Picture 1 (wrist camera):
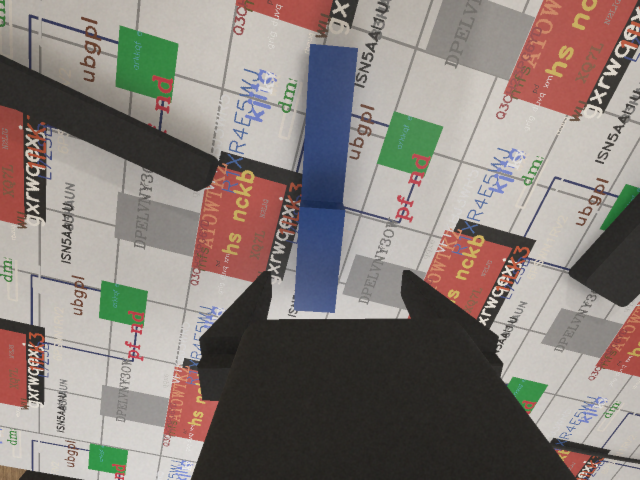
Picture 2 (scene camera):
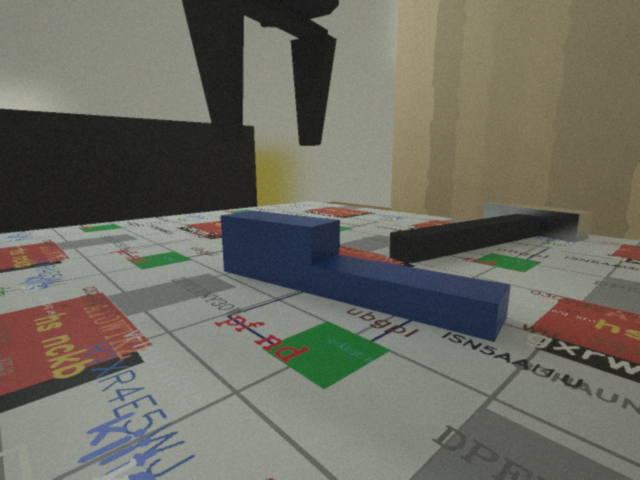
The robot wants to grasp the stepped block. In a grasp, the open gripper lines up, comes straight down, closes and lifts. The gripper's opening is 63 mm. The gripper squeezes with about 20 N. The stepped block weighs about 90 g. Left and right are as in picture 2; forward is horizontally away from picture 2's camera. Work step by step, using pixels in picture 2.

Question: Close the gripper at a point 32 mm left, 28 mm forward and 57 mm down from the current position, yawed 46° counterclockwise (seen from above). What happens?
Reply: Open fingertips: (231, 229) and (233, 250)
Their height above the table: 19 mm
Way in: clear.
The fingers overlap it by 16 mm from their tips.
They only catch its edge, so the first finger pushes it aside.
Answer: A finger catches its edge, and pushes it aside.
